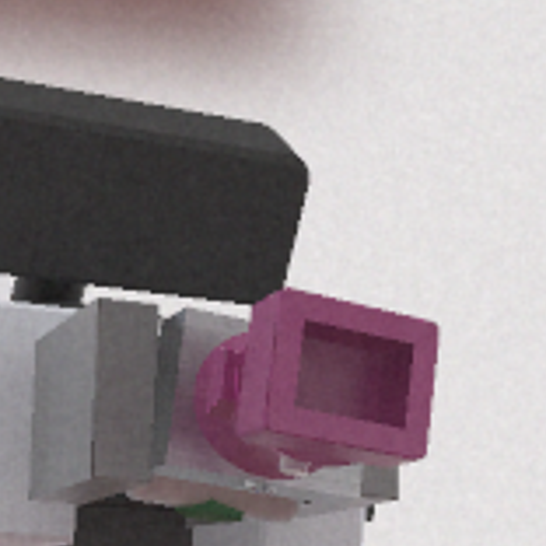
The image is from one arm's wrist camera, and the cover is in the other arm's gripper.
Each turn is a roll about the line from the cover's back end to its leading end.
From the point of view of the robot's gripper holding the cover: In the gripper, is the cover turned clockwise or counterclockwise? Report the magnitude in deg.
Counterclockwise, 5.7°
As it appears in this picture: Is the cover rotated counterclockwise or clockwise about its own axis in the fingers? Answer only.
Clockwise
